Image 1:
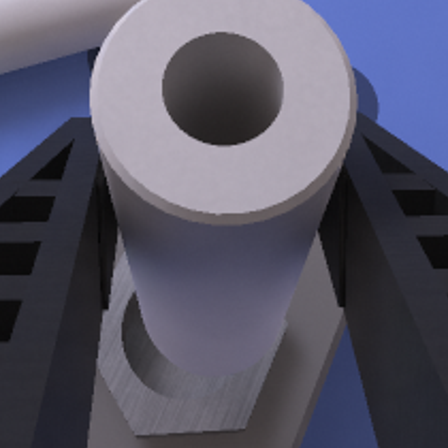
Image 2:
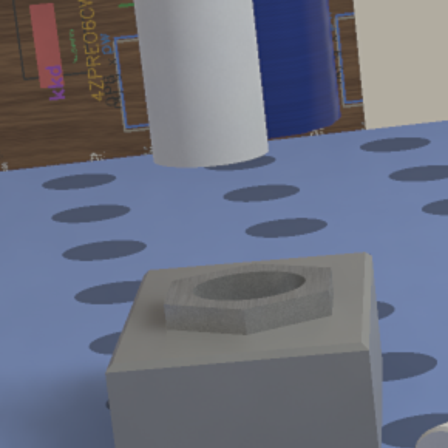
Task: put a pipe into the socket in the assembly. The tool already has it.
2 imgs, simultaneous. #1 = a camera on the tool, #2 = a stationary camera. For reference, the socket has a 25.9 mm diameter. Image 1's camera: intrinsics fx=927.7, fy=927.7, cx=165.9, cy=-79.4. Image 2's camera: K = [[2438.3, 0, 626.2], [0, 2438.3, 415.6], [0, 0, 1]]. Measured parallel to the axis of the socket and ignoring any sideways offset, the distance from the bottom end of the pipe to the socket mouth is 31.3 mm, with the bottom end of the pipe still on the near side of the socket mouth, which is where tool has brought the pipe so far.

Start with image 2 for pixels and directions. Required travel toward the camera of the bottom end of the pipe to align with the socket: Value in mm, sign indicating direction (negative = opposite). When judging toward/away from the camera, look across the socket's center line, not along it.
-2
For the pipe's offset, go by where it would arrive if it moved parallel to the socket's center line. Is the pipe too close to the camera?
Yes.
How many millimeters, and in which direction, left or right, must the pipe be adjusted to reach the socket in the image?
5 mm, right
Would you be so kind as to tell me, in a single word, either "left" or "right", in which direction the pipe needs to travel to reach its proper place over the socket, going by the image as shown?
right
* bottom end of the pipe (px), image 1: (212, 297)
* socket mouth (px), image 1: (184, 329)
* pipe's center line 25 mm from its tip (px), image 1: (214, 262)
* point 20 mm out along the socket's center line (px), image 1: (182, 309)
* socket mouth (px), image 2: (249, 285)
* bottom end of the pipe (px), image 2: (211, 155)
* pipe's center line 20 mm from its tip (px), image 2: (200, 66)
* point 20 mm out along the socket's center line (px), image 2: (239, 200)
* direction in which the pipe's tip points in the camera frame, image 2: [0.06, 0.95, 0.30]
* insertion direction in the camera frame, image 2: [0.06, 0.95, 0.30]
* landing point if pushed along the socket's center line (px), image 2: (226, 289)
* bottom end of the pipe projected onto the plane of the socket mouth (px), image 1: (210, 330)
